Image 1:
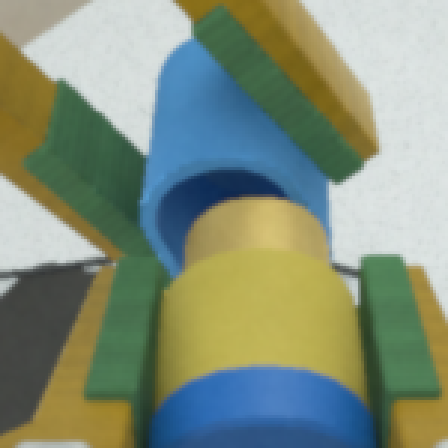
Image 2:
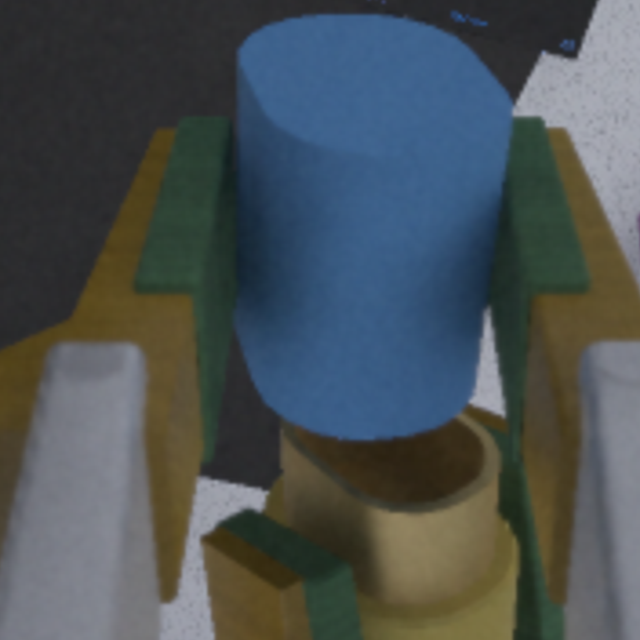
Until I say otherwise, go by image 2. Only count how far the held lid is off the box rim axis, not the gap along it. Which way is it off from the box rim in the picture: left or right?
Left

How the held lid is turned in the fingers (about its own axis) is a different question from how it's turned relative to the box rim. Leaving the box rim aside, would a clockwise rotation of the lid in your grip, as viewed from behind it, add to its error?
No

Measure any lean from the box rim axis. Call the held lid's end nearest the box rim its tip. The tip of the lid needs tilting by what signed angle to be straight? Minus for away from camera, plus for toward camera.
+2.2°

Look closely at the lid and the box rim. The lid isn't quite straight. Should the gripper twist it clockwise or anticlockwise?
anticlockwise

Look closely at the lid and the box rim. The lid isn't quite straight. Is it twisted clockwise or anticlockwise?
clockwise

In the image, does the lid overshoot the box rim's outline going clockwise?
Yes.

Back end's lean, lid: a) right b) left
a

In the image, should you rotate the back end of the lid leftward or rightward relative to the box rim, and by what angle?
Leftward, 3.8°

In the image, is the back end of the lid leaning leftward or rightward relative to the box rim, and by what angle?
Rightward, 3.8°

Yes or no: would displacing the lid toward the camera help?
Yes

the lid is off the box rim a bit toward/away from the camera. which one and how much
away, 0.9 mm

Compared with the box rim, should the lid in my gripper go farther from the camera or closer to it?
It should go closer to the camera.
